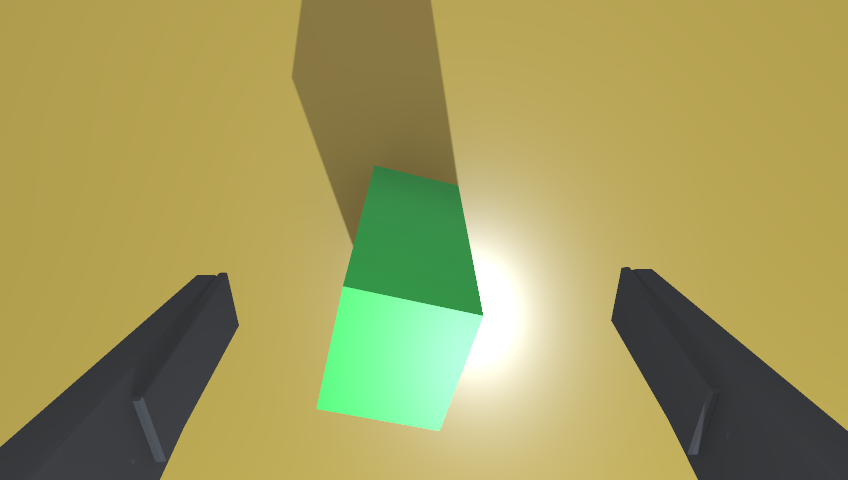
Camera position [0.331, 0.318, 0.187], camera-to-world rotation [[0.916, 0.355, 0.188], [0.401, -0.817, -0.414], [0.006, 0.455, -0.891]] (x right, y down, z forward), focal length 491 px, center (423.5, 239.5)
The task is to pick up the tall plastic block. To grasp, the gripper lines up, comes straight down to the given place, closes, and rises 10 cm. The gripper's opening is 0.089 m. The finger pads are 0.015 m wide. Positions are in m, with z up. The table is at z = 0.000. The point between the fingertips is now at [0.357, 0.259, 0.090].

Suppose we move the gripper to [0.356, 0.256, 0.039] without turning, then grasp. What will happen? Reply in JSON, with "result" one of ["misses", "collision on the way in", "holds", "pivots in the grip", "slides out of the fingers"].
{"result": "holds"}
